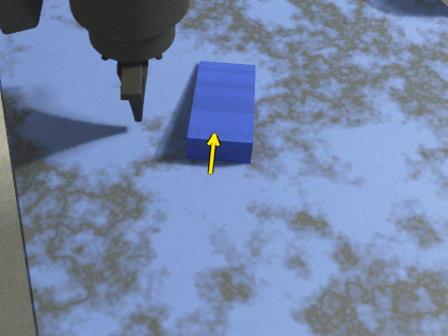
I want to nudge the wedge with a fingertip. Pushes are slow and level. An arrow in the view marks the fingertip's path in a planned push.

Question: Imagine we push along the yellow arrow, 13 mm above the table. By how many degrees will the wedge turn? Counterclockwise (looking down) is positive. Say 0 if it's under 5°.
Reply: 0
